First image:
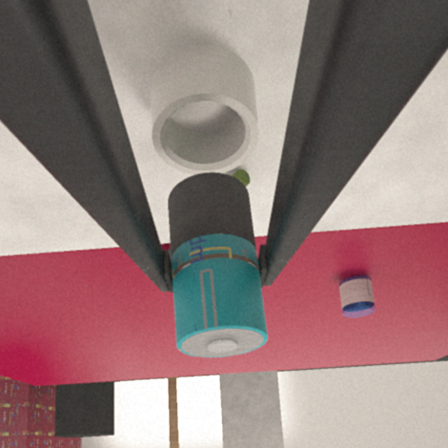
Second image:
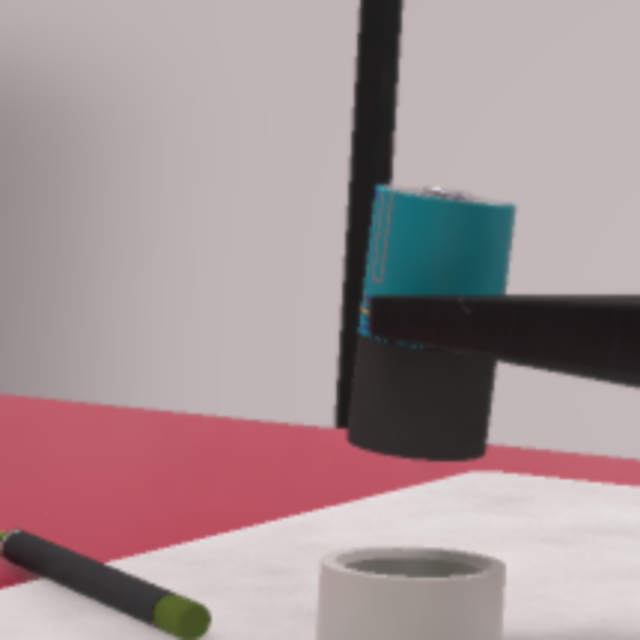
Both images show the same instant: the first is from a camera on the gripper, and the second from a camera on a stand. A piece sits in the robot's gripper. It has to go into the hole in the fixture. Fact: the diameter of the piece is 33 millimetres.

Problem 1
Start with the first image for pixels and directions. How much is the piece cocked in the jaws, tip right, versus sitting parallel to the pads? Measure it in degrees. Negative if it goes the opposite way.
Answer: -2.0
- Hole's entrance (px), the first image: (205, 139)
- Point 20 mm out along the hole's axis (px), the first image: (208, 182)
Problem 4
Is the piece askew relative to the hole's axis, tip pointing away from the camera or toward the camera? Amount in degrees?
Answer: Away, 4.7°
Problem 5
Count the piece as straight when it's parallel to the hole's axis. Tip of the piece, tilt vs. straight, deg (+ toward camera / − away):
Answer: -4.7°
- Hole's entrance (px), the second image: (414, 562)
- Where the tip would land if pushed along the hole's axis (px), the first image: (205, 142)
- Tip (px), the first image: (208, 202)
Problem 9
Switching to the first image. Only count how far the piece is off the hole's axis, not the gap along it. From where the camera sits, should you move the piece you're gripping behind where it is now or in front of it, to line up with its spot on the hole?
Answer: In front
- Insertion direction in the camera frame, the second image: [-0.07, 1.00, 0.05]
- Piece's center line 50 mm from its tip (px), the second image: (441, 241)
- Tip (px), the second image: (416, 447)
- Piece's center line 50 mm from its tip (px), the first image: (219, 316)
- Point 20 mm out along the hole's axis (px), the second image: (419, 479)
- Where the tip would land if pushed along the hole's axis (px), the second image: (409, 561)
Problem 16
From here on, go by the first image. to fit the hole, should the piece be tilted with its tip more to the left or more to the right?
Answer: right
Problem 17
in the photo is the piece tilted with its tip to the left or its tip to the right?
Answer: left
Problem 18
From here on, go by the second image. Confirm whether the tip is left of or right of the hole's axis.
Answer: Left
